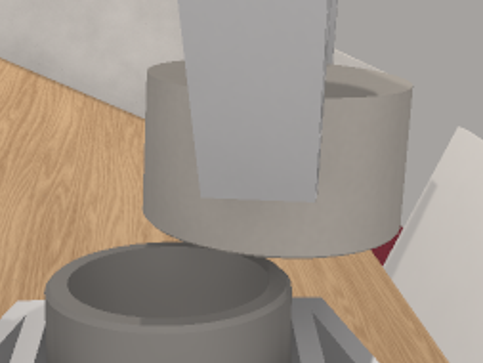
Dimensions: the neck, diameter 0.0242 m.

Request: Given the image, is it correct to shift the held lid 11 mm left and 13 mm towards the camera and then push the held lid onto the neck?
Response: No. Tilt the held lid's back end 3 deg left, pivoting on its leading end. Then make that move, and guide it straight on.
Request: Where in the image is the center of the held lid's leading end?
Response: x=270, y=214
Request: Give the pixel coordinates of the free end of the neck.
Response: x=168, y=278
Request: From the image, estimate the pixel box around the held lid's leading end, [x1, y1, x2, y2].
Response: [142, 180, 399, 259]
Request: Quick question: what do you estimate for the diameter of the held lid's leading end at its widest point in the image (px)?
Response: 257
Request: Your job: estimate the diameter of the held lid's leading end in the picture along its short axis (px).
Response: 77
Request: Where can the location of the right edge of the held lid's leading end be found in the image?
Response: x=397, y=220
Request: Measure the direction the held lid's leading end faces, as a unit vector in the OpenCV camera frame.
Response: [-0.04, 0.98, 0.19]
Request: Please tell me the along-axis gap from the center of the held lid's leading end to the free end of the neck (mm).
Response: 3
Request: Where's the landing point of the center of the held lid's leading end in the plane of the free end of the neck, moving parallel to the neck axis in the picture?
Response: x=269, y=238
